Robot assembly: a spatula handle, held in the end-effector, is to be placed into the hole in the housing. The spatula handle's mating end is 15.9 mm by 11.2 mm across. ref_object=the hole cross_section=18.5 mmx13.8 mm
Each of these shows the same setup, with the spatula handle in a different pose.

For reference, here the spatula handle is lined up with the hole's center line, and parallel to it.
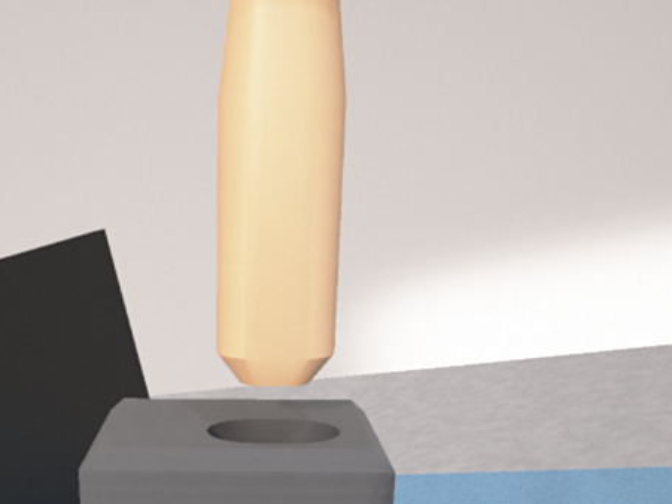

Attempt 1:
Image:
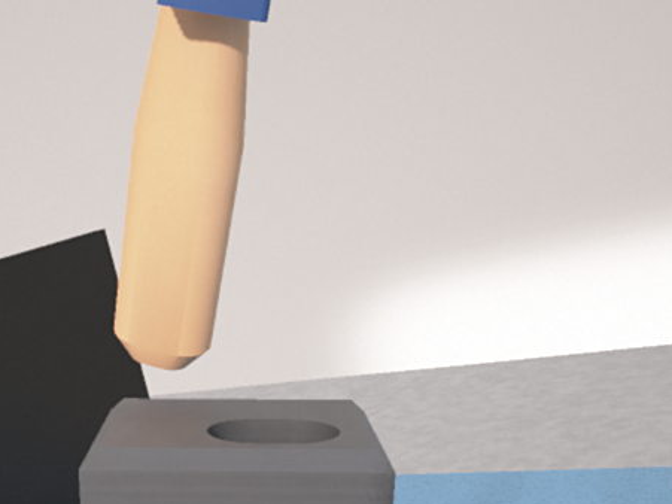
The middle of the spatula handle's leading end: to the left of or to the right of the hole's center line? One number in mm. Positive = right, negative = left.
-17.0
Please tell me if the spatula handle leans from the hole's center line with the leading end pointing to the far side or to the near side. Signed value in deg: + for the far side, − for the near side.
17
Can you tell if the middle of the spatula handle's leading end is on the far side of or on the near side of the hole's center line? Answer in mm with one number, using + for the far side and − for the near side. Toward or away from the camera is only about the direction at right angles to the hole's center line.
27.6
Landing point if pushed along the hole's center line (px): (160, 389)

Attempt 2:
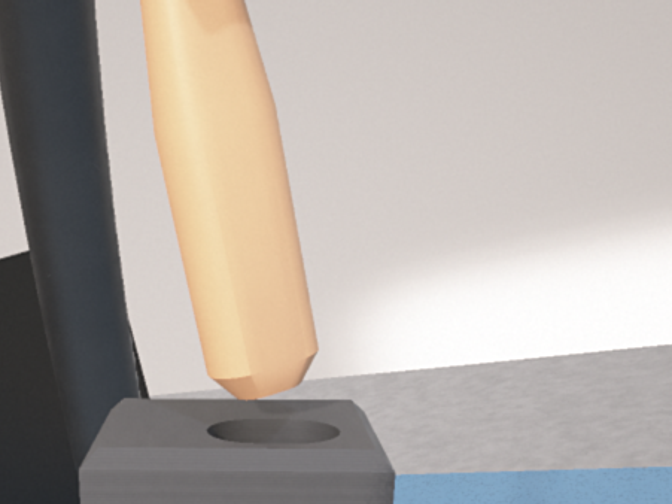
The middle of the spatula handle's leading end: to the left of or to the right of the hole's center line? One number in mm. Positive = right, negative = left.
-0.8
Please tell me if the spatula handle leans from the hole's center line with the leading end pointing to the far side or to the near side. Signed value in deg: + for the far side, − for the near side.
3
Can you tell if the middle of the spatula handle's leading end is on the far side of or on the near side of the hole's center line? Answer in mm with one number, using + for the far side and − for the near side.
2.4
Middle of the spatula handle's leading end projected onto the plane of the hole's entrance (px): (267, 426)

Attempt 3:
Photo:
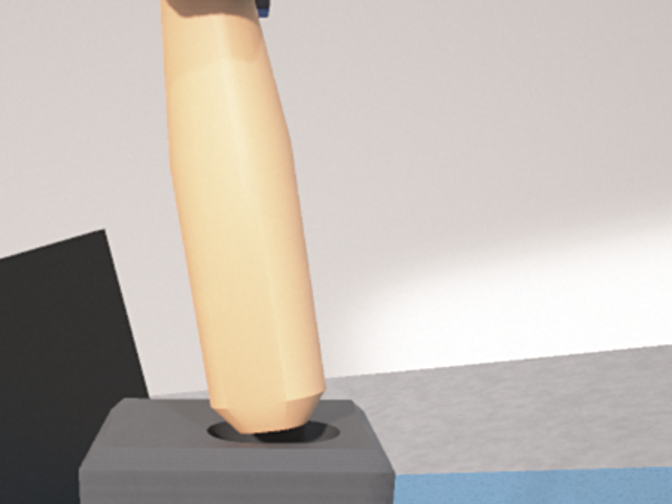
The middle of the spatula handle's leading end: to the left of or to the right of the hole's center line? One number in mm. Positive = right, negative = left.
-0.1
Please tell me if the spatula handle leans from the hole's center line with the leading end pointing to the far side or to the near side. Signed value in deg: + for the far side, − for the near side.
-4
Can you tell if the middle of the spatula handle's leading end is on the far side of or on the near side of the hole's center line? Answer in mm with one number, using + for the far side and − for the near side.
-1.8
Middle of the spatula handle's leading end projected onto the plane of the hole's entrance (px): (272, 433)

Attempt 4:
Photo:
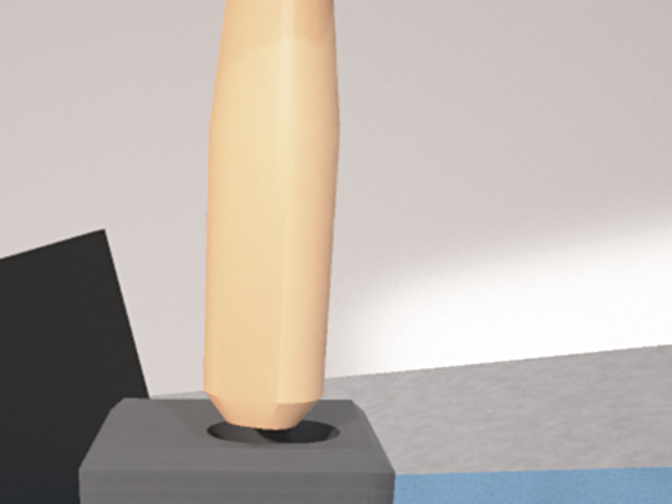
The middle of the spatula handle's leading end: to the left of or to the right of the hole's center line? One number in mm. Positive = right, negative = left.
-1.6
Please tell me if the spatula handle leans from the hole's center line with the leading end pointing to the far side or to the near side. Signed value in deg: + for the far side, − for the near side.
0
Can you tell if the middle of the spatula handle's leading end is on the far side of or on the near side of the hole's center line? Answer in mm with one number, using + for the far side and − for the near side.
-6.7
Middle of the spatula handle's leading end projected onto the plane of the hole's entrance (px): (260, 442)

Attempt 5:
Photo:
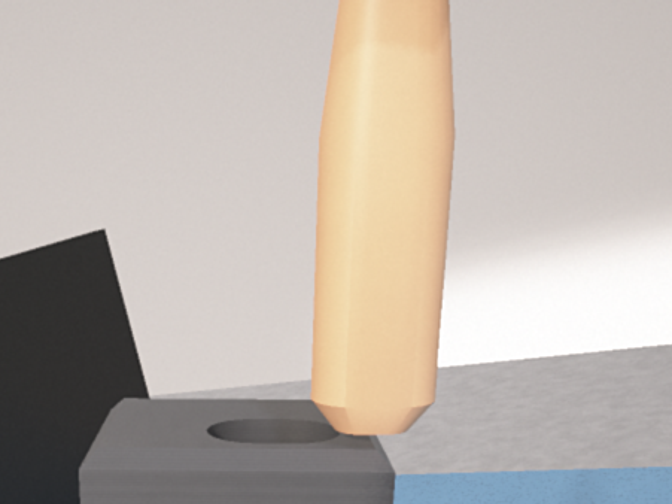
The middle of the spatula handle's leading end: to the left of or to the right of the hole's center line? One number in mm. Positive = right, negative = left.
13.1
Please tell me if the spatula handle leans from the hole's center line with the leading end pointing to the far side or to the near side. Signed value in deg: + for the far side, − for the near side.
0
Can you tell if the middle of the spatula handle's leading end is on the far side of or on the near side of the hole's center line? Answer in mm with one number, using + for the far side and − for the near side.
-5.6
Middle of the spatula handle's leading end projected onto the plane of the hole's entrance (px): (370, 444)

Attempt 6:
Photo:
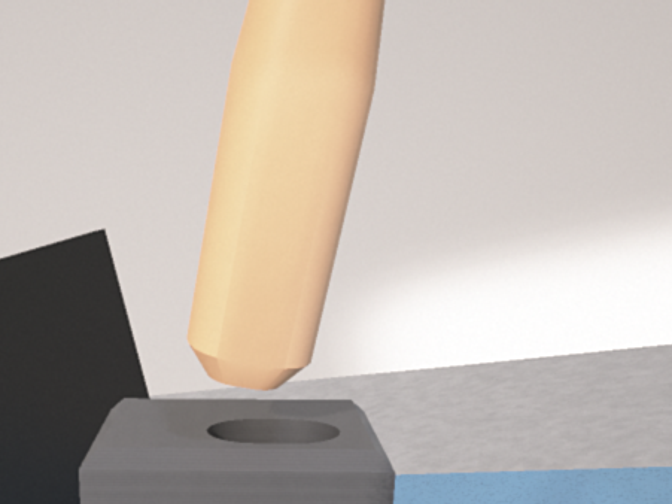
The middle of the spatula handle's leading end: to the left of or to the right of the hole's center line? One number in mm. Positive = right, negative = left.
-4.0
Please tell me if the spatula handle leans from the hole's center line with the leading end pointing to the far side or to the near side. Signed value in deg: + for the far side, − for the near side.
10
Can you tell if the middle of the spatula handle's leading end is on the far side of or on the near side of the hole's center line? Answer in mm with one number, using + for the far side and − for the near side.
-9.1
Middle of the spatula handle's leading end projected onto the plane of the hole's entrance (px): (242, 447)

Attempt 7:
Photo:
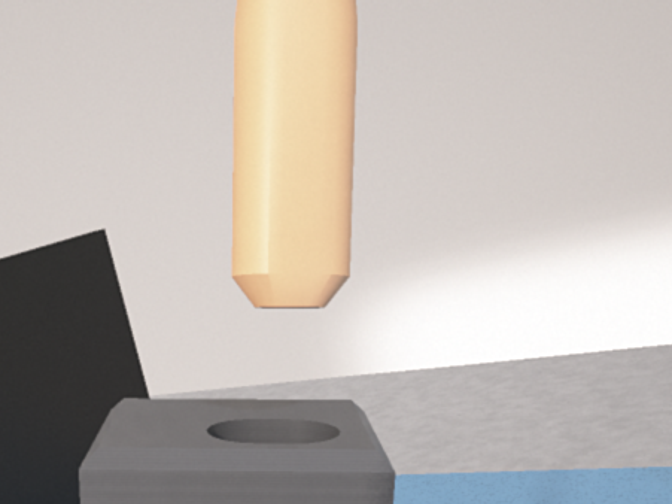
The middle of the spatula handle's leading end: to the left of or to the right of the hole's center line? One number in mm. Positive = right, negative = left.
1.8
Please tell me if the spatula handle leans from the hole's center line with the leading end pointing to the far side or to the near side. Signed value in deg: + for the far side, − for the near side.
-10
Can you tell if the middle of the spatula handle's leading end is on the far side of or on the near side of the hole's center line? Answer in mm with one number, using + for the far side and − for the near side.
2.5
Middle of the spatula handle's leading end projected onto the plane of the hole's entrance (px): (286, 426)
